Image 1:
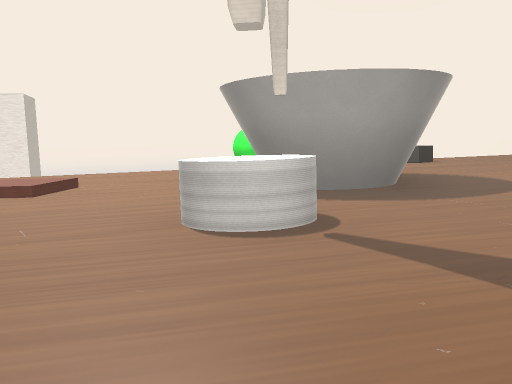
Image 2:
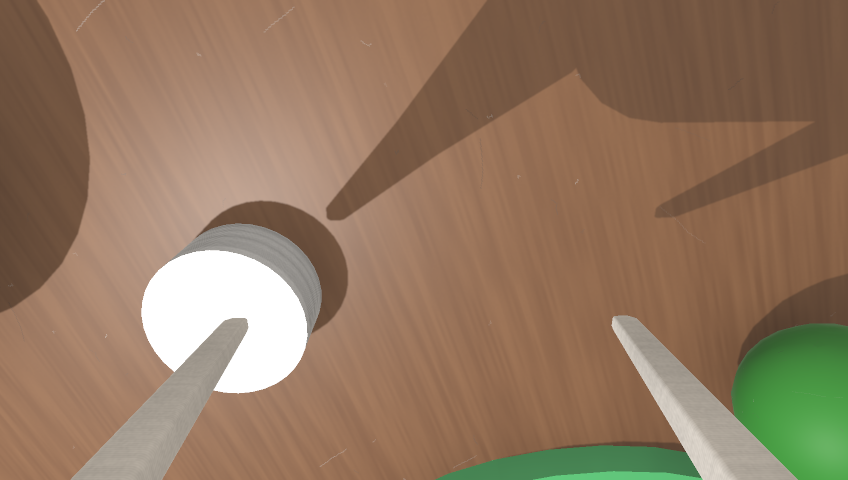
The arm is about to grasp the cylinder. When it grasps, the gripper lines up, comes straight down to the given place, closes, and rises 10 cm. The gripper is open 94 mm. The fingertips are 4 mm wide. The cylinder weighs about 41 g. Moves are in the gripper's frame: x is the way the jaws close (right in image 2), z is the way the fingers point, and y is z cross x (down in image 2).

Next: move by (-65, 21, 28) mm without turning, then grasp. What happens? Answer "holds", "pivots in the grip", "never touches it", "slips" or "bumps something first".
holds
